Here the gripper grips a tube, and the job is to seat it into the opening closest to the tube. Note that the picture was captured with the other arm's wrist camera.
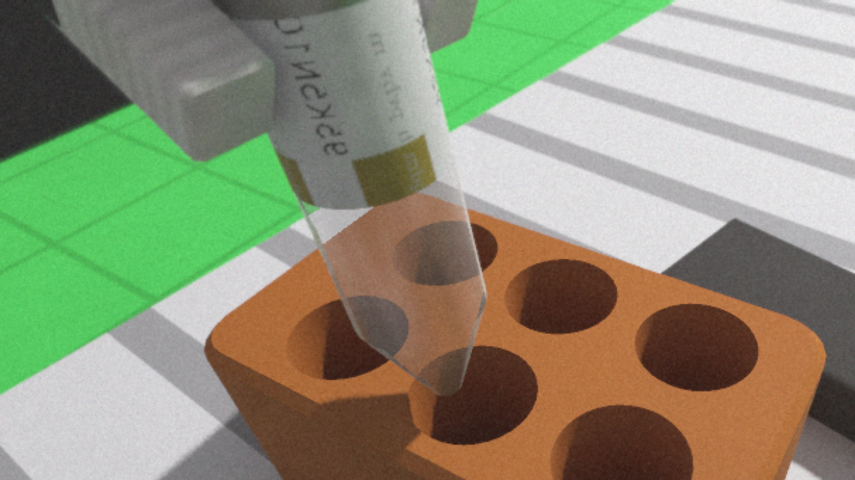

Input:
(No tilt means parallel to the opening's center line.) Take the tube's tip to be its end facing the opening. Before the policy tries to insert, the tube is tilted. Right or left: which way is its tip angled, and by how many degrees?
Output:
Right, 3 degrees
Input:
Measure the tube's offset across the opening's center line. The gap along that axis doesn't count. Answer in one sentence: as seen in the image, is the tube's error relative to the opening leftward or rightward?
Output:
Its error is leftward.
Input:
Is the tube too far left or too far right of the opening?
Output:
left
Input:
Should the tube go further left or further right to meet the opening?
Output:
right
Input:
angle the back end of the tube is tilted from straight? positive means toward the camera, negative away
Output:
-2°
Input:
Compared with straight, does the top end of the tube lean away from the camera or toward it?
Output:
away
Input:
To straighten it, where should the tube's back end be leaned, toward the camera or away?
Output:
It should be leaned toward the camera.
